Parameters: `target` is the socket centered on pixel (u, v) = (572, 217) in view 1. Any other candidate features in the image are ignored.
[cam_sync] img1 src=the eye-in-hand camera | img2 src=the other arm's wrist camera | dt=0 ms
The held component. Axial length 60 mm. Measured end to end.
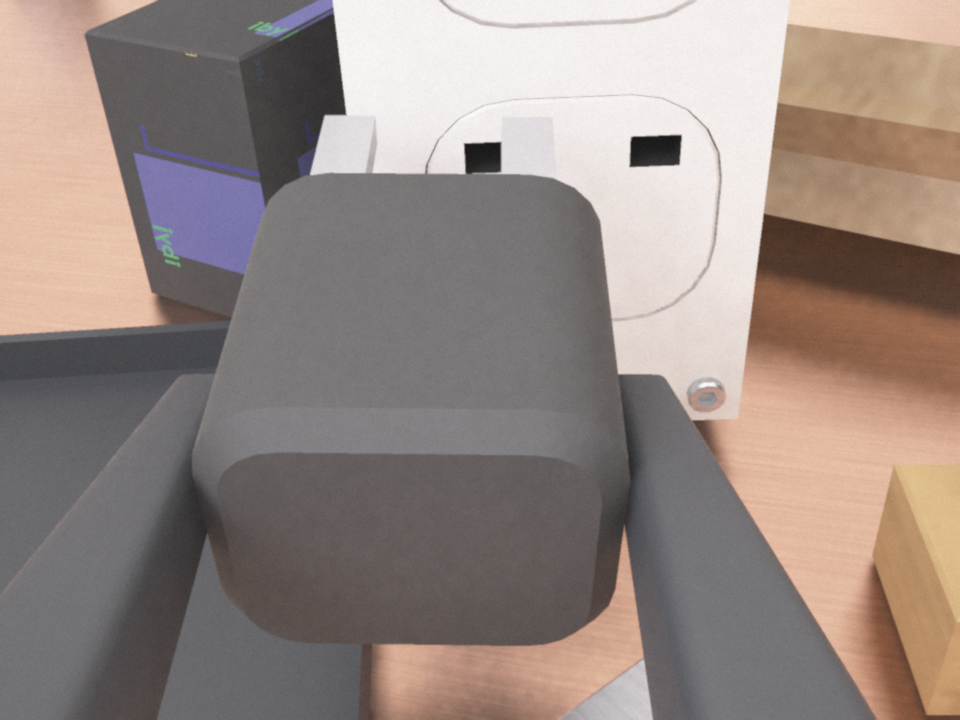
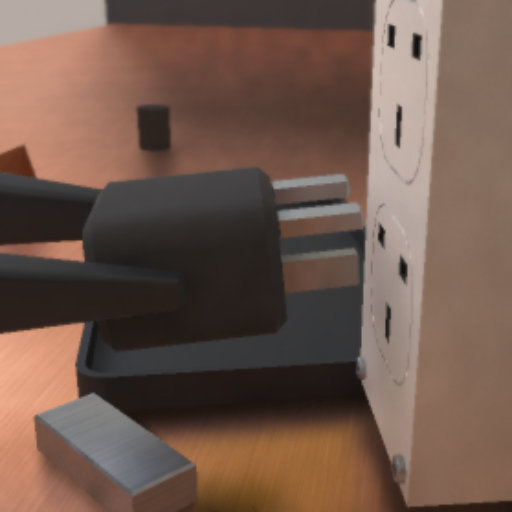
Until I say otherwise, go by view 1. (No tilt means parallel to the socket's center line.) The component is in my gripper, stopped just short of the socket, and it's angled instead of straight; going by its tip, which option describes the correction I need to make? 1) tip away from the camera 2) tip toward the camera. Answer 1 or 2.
1
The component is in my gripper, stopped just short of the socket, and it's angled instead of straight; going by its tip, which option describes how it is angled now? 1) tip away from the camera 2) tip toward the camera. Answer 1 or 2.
2
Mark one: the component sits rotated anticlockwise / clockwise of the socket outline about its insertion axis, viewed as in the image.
clockwise
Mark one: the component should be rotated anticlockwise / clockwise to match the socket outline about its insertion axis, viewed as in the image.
anticlockwise
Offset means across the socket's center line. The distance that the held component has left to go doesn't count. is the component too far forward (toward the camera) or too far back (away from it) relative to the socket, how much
too far forward, 7.2 mm
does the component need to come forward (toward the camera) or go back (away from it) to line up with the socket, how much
back, 7.2 mm
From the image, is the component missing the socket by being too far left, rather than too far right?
Yes
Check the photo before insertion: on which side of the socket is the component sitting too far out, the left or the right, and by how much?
The left, 17.4 mm
